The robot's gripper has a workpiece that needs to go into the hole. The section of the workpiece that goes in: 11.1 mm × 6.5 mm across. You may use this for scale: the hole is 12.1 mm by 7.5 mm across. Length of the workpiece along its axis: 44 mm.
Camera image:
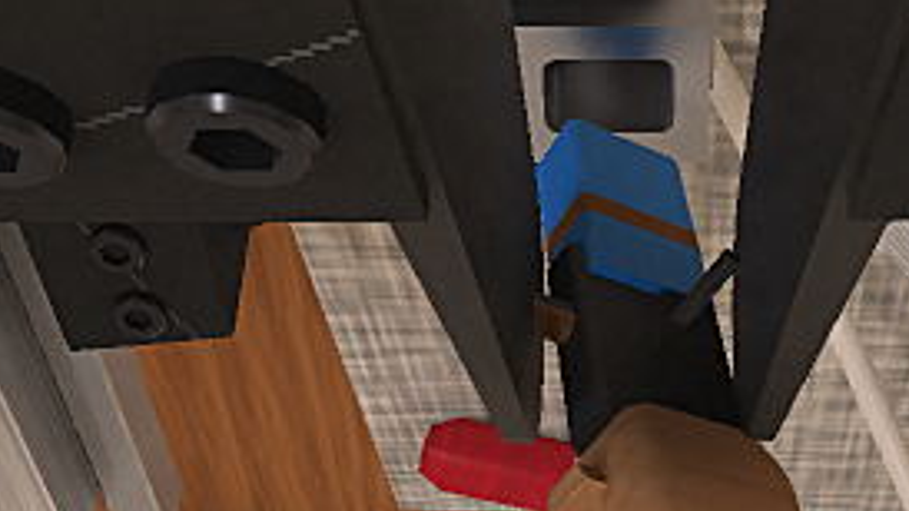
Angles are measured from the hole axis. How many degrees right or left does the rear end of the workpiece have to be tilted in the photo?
9° left.
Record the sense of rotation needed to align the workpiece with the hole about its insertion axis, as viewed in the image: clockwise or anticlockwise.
anticlockwise
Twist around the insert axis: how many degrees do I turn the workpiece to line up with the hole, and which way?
32°, counterclockwise
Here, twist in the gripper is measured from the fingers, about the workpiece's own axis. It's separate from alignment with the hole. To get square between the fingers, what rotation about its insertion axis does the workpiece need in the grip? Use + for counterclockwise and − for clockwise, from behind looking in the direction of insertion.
32°
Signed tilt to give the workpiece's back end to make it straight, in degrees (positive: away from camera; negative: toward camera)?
-7°
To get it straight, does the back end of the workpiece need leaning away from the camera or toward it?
Toward the camera
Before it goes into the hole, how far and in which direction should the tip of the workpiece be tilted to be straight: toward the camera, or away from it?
7° away from the camera
